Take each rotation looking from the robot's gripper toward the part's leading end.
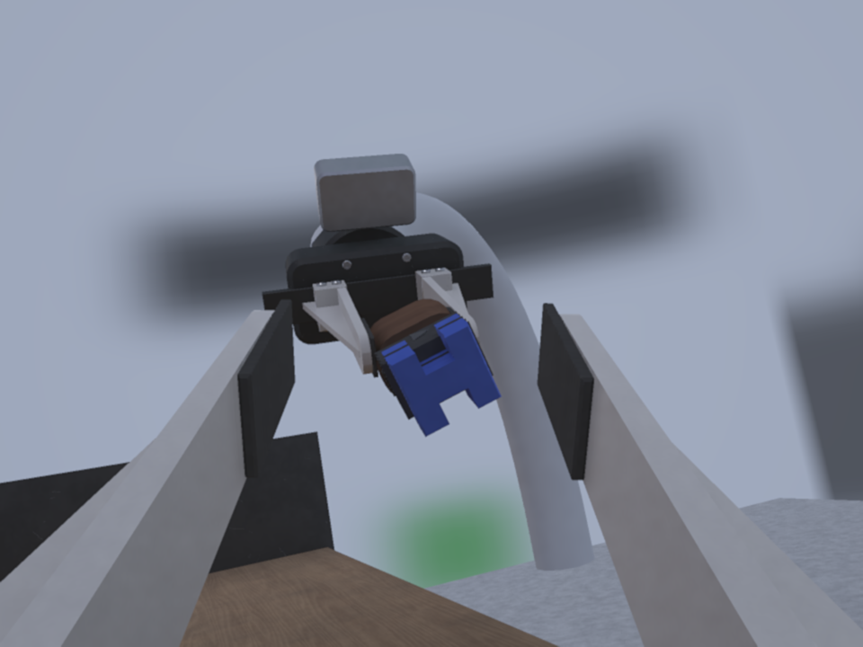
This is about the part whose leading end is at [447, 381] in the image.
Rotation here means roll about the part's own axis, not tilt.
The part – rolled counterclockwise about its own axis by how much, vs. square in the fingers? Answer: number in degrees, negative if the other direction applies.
-20
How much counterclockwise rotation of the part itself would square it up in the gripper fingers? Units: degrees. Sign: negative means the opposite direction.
20
